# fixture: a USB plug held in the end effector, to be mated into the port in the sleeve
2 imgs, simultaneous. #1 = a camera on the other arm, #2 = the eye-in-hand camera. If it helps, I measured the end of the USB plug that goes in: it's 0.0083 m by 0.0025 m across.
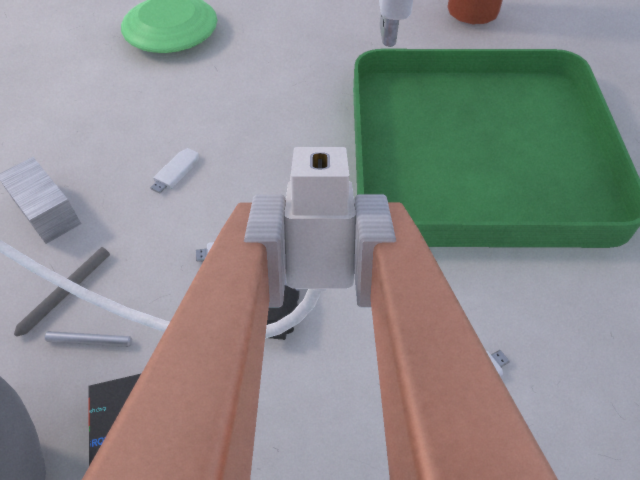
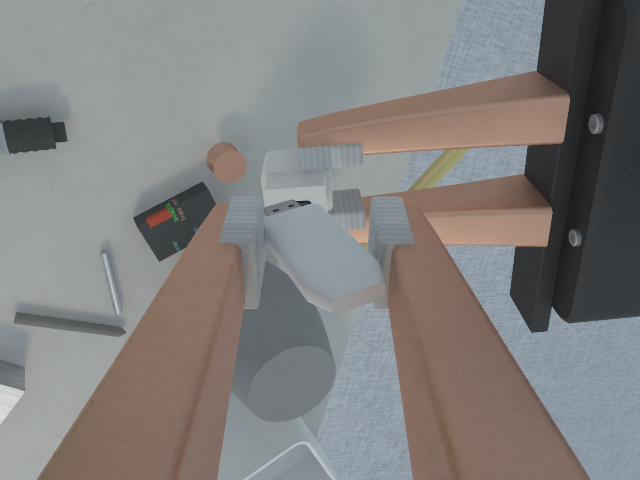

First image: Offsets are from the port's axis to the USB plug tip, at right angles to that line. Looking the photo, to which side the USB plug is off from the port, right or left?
Right

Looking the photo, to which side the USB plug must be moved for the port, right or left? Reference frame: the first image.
Left

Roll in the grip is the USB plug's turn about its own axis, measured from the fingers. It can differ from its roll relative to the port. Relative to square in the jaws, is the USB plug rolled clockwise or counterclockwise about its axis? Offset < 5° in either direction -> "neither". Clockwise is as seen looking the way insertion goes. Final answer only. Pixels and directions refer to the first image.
counterclockwise

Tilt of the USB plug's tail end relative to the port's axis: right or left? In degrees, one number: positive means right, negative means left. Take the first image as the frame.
3

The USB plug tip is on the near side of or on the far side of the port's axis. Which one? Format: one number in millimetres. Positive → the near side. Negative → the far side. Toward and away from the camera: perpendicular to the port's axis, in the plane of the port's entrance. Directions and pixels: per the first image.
-3

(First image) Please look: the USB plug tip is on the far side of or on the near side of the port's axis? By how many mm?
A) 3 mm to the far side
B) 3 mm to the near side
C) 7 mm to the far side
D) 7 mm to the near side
A

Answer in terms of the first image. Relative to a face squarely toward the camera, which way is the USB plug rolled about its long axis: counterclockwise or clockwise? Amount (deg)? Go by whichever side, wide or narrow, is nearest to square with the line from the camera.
9° counterclockwise

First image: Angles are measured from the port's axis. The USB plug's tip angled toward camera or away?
away

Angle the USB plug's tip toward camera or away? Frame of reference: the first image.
toward

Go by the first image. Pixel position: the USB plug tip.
[387, 34]

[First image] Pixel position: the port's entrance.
[319, 160]

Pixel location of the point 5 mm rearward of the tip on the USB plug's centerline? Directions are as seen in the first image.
[390, 8]

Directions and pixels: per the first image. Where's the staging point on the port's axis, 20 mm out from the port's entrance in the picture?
[319, 57]

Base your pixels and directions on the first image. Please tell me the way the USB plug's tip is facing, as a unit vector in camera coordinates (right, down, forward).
[-0.02, 0.62, 0.78]

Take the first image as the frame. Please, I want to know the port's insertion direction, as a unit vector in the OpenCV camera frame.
[0.00, 0.88, 0.48]

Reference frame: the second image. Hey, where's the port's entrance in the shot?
[296, 205]

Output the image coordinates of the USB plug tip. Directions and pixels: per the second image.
[279, 207]

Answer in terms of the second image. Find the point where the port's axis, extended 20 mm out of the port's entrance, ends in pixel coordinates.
[293, 244]

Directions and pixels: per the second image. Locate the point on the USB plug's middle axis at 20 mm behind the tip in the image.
[313, 246]

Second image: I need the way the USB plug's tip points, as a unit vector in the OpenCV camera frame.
[-0.39, -0.43, 0.81]

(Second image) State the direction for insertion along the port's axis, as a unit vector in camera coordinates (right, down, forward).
[0.00, -0.52, 0.85]

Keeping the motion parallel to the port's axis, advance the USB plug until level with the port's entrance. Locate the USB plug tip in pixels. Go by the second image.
[284, 165]

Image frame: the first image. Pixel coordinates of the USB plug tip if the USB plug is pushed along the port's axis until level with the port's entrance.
[380, 157]

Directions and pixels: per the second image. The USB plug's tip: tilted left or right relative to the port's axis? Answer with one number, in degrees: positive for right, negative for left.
-22

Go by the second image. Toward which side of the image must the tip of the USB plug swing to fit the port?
Right
